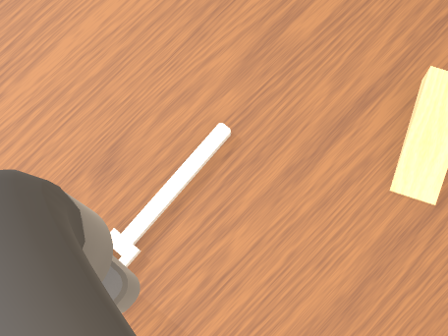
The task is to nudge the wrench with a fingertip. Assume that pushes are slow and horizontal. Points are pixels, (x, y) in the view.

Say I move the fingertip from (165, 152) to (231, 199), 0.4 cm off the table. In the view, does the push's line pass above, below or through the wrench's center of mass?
Above it

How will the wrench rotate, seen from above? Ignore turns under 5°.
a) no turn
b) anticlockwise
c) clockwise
c
